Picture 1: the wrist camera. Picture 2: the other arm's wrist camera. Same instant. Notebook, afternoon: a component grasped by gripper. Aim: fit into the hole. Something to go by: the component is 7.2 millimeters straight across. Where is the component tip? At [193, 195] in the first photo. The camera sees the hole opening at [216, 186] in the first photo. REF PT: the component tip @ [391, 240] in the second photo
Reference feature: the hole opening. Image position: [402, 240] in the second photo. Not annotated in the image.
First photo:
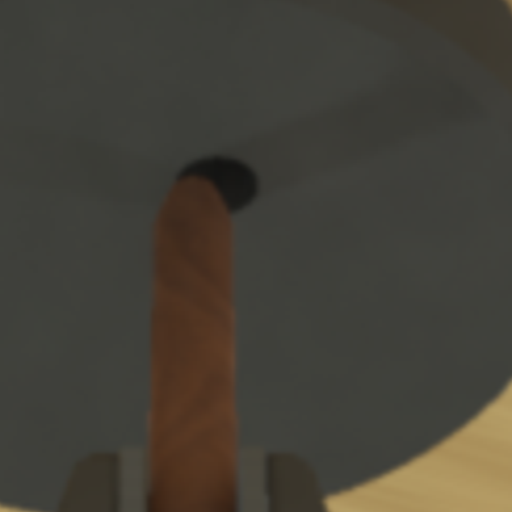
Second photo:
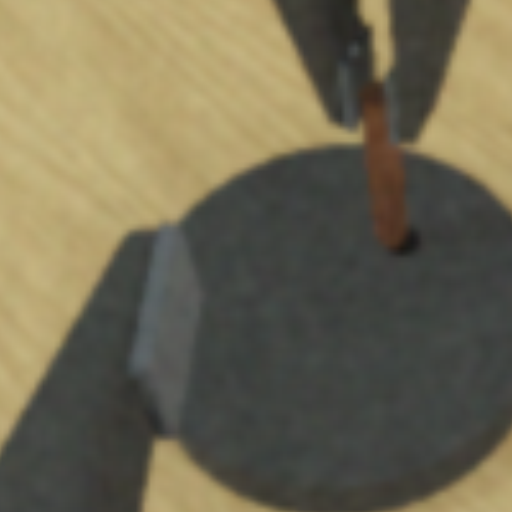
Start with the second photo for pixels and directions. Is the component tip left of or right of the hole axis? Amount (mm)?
left, 2.3 mm

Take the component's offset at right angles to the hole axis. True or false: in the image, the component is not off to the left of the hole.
False

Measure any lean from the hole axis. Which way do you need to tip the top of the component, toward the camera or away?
toward

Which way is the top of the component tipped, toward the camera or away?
away

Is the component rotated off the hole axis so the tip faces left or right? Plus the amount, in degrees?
left, 2°

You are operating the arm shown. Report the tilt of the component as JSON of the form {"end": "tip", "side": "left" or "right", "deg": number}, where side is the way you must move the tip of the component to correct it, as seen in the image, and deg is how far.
{"end": "tip", "side": "right", "deg": 2}

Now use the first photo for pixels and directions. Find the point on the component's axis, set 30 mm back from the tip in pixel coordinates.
[193, 443]

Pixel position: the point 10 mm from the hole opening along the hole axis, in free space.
[218, 267]

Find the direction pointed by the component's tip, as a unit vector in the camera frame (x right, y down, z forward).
[0.00, -0.79, 0.61]

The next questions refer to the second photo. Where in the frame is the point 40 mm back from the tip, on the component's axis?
[380, 109]

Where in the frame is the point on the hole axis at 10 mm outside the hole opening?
[399, 213]

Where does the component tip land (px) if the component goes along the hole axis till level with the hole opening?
[391, 240]

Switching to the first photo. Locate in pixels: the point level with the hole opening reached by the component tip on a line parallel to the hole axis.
[193, 192]

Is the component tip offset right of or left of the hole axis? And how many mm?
left, 2.2 mm
